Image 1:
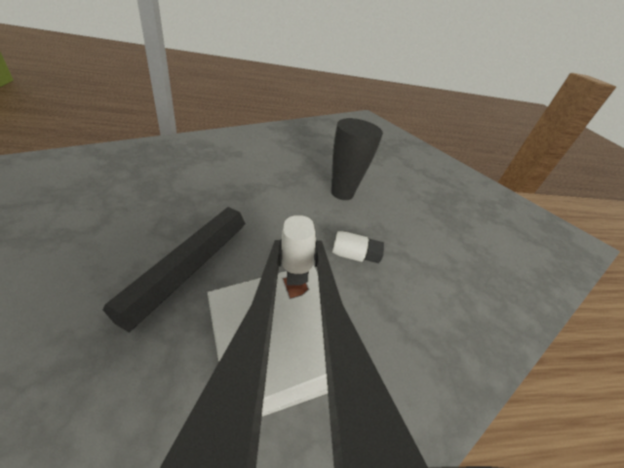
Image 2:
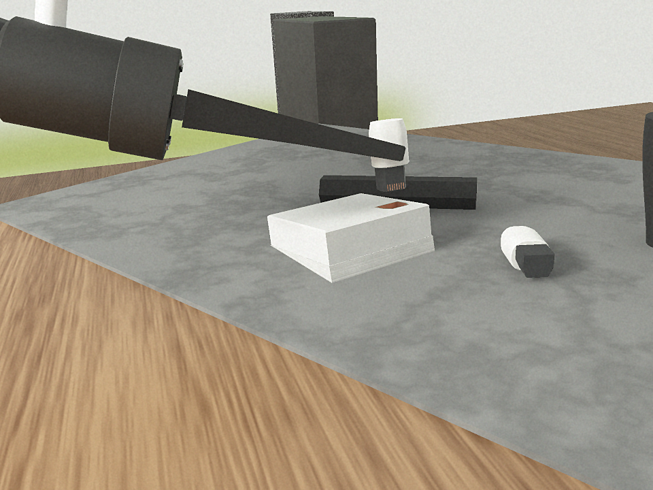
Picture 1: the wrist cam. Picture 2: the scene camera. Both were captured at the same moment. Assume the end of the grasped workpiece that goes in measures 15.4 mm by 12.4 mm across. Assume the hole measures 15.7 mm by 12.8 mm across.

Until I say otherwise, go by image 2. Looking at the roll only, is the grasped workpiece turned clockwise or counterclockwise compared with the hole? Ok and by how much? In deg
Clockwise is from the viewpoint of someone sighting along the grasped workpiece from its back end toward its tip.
clockwise, 19.6°
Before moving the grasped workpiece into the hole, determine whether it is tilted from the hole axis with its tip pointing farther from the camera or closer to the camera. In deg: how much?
farther, 0.3°
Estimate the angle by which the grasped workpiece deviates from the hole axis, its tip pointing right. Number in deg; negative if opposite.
-0.2
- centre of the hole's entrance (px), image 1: (296, 285)
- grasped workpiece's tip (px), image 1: (297, 274)
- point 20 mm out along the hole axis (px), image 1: (296, 264)
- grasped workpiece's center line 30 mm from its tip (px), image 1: (298, 239)
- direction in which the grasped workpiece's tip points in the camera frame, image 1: [-0.05, 0.72, 0.70]
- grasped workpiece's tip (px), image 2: (392, 188)
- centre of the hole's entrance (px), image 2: (393, 205)
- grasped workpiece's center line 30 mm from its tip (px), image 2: (387, 135)
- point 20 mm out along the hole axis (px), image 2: (390, 171)
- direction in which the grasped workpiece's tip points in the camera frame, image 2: [0.12, 0.96, 0.26]
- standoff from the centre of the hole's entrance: 9.9 mm
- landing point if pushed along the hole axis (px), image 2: (394, 205)
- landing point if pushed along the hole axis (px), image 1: (297, 284)
